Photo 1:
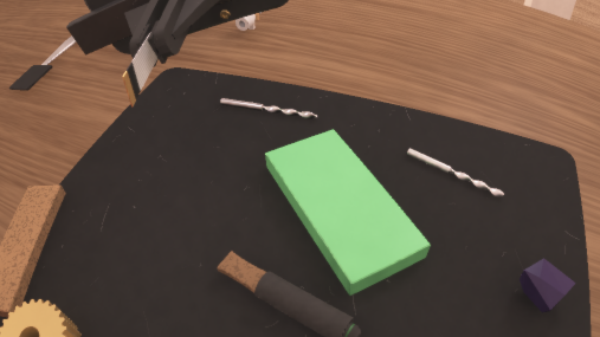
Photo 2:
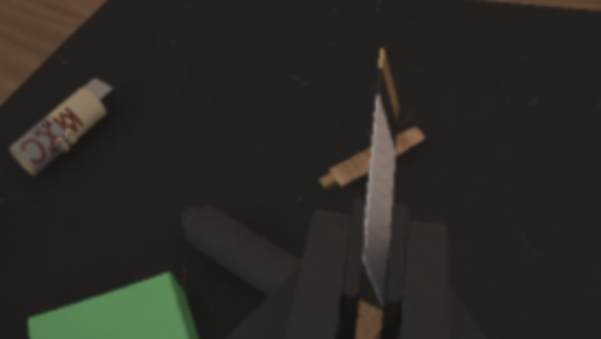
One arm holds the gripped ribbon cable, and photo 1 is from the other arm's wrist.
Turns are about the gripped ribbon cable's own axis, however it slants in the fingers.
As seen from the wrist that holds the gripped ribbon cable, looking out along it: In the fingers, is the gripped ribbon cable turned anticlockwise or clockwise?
Anticlockwise
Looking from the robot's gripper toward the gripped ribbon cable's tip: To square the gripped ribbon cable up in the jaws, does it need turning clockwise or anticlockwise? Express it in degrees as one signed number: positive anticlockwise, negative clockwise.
-15
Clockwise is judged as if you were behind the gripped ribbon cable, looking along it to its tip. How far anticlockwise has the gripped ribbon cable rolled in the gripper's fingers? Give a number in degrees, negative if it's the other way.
+15
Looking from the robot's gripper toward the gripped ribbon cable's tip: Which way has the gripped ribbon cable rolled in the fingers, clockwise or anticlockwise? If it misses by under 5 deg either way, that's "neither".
Anticlockwise
